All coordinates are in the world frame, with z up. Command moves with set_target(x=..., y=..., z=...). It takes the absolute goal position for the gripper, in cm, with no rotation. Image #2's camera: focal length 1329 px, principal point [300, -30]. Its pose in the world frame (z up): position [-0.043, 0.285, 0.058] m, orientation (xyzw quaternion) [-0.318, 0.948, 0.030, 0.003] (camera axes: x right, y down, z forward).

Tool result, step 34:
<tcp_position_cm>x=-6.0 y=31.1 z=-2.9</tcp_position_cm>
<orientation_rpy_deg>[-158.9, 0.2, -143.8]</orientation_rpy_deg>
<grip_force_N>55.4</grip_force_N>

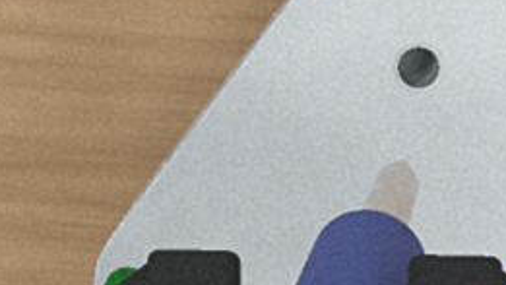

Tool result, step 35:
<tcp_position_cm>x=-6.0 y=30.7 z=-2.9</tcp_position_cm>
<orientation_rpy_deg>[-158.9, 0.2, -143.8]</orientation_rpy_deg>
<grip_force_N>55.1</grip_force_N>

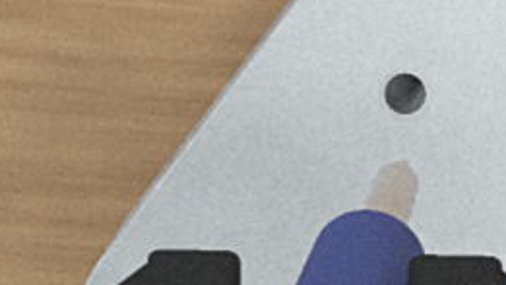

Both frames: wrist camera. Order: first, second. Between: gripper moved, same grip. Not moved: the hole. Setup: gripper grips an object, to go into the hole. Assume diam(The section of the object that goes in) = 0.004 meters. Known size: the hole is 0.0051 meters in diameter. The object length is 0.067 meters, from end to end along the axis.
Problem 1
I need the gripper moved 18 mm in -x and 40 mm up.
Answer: set_target(x=-7.8, y=30.7, z=1.1)

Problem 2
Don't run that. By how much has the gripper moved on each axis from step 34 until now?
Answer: x=0.0 y=-0.4 z=0.0

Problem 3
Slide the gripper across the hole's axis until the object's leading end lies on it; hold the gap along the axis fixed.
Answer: set_target(x=-6.2, y=30.6, z=-2.9)
